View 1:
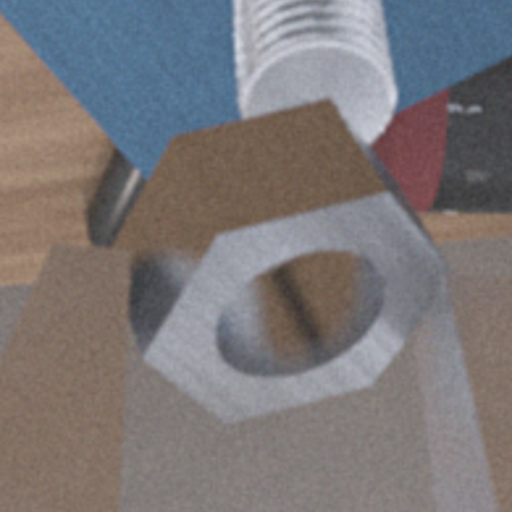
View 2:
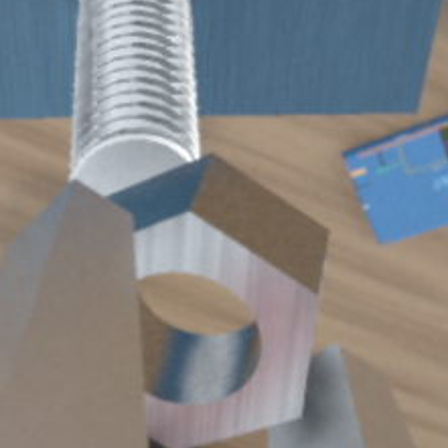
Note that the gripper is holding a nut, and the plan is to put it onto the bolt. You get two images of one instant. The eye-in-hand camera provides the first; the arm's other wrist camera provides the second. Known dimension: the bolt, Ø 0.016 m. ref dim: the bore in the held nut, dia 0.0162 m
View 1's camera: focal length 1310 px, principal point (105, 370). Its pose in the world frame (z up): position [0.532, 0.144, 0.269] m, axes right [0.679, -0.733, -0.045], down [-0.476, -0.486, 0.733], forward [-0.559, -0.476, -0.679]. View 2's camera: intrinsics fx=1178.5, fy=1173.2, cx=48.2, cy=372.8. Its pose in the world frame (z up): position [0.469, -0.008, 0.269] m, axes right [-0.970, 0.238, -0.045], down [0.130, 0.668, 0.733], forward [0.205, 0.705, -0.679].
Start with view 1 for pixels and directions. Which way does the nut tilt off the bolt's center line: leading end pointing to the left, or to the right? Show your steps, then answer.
Leading end at (252, 218)
10 mm back along its center line: (287, 289)
If it were straight, that would be at (256, 289)
The difference has a component of 31.3 px to the right
At about 11.03 px/mm, that's 31.3 / 11.03 = 2.8 mm
Its back end leans asin(2.8 / 10) = 16° that way, so its leading end points to the left
=> Left
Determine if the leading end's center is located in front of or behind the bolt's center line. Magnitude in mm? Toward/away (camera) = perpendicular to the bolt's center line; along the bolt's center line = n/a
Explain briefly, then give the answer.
View 1: leading end at (252, 218), bolt at (317, 107)
View 2: leading end at (203, 273), bolt at (135, 189)
Let g be the gap along the axis, d the offset away from view 1's camera, and s the offset to the right in view 1
s ≈ -7.2 mm
In view 1 it looks 9.6 mm out along the axis: 0.59 g + 0.81 d + 0.04 s = 9.6
In view 2 it looks 9.4 mm out along the axis: 0.62 g - 0.7 d - 0.36 s = 9.4
Solving: g = 13.6 mm, d = 2.3 mm
=> Behind, 2.3 mm
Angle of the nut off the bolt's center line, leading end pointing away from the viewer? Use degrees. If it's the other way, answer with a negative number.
-4
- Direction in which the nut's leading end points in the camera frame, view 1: [-0.25, -0.73, 0.64]
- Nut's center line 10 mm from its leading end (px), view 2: (187, 321)
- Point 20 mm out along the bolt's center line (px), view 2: (136, 306)
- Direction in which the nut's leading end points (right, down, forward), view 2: [0.27, -0.57, 0.78]
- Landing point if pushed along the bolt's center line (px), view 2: (198, 196)
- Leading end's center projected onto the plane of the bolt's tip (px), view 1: (248, 133)
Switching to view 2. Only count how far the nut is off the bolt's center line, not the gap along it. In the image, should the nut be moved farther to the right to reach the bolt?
No
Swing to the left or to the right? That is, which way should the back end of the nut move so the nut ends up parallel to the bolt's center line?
Right
